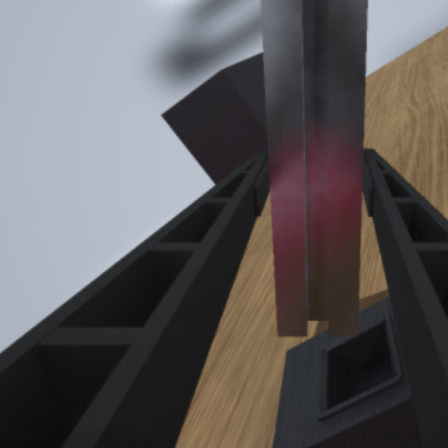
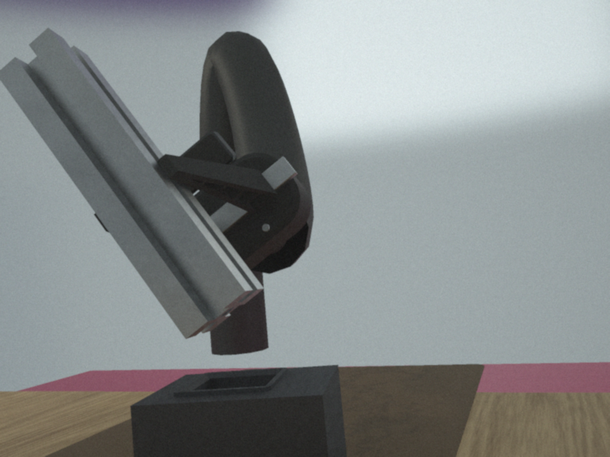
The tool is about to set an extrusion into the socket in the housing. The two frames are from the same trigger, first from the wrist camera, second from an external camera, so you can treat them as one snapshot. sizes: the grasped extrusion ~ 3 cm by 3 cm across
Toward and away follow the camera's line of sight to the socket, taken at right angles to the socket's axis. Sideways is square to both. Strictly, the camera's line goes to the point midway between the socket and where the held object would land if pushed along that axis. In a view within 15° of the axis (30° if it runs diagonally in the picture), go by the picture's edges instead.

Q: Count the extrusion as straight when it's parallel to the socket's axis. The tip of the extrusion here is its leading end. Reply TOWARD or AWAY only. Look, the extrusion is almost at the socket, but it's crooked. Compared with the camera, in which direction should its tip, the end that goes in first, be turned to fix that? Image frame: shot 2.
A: AWAY

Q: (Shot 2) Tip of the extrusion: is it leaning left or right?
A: Right.

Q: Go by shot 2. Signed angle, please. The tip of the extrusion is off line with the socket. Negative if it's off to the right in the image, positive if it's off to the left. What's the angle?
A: -31°

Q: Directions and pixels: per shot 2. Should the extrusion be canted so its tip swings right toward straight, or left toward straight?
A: Left

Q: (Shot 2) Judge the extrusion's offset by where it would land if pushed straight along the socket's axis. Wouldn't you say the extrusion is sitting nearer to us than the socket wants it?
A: Yes

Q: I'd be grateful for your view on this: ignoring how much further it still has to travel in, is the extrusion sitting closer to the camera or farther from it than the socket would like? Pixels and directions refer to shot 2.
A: closer
